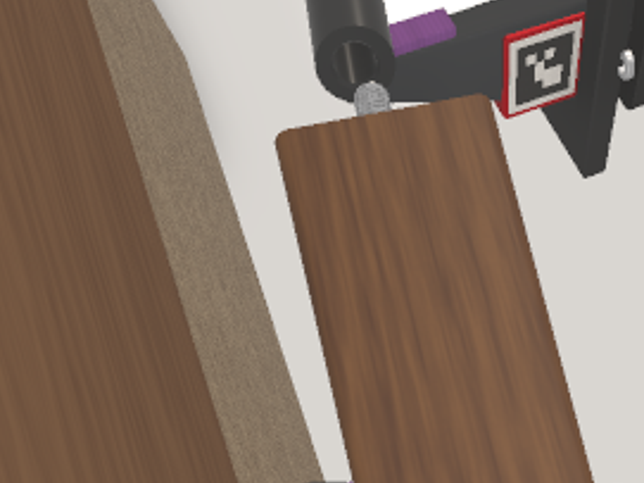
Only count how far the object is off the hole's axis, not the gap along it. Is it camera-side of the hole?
No.
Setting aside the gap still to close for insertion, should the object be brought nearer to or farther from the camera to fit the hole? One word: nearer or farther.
nearer
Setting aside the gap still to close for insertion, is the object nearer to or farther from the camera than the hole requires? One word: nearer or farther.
farther
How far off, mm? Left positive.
-1.6 mm
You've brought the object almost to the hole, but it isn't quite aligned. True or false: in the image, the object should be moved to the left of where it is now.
True
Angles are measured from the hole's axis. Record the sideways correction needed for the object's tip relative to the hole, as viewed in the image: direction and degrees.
Right, 3°
